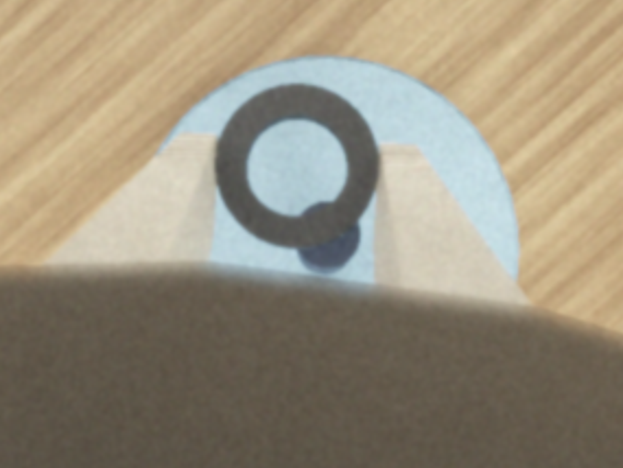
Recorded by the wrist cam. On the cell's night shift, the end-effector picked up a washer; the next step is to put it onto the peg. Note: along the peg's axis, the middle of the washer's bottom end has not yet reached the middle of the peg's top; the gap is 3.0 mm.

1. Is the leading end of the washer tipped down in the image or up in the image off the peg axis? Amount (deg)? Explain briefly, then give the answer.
Leading end at [297, 169]
10 mm back along its center line: [296, 159]
If it were straight, that would be at [296, 159]
The difference has a component of 0.0 px up in the image
At about 11.0 px/mm, that's 0.0 / 11.0 = 0.0 mm
Its top leans asin(0.0 / 10) = 0° that way
Final answer: 0°
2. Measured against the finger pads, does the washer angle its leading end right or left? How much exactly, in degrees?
0°
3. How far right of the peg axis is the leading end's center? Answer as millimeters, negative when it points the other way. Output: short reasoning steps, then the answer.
Leading end at [297, 169], peg at [327, 234]
Gap along the axis ≈ 3.0 mm
Pushed straight on, it lands at [297, 171]
Its miss has a component of 30.0 px left
Scale that way ≈ 10.16 px/mm
Offset = 30.0 / 10.16 = 3.0 mm
Final answer: -3.0
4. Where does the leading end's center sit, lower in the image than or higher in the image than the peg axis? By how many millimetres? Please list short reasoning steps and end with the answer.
Leading end at [297, 169], peg at [327, 234]
Gap along the axis ≈ 3.0 mm
Pushed straight on, it lands at [297, 171]
Its miss has a component of 62.7 px up in the image
Scale that way ≈ 10.13 px/mm
Offset = 62.7 / 10.13 = 6.2 mm
Final answer: Higher, 6.2 mm
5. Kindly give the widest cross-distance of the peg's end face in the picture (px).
67 px
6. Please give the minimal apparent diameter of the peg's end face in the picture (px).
67 px
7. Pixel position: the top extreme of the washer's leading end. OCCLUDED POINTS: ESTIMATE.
[296, 89]
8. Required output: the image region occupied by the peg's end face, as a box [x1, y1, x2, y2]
[293, 200, 361, 268]
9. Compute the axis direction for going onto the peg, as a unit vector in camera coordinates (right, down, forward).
[0.04, 0.09, 0.99]
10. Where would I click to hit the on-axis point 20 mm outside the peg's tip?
[330, 223]
